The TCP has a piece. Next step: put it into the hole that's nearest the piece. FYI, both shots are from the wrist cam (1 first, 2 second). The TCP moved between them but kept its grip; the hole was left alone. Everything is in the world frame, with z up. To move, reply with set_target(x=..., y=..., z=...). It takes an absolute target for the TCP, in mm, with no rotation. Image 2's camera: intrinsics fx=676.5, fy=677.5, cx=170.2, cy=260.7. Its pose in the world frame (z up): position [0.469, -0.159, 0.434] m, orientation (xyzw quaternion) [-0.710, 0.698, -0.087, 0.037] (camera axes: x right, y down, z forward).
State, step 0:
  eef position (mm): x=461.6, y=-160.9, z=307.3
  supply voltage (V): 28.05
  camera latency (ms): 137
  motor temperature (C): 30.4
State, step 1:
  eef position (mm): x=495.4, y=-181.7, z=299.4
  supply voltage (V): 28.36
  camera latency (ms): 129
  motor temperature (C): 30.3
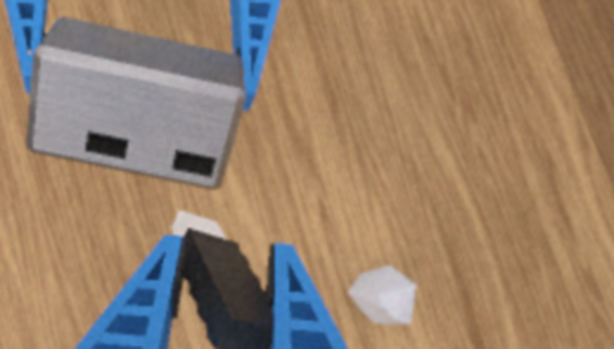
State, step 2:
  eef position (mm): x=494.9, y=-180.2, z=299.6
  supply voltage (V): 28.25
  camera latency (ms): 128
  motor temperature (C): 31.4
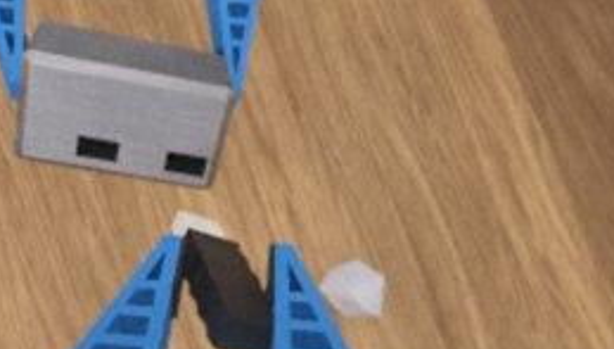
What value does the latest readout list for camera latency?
128 ms
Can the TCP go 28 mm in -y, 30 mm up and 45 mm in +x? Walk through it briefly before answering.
Now at x=494.9, y=-180.2, z=299.6
Move by x=45.0, y=-28.0, z=30.0
x: 494.9 + 45.0 = 539.9
y: -180.2 - 28.0 = -208.2
z: 299.6 + 30.0 = 329.6
Final answer: set_target(x=539.9, y=-208.2, z=329.6)
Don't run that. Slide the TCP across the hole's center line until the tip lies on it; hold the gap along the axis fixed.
set_target(x=496.3, y=-179.0, z=300.9)
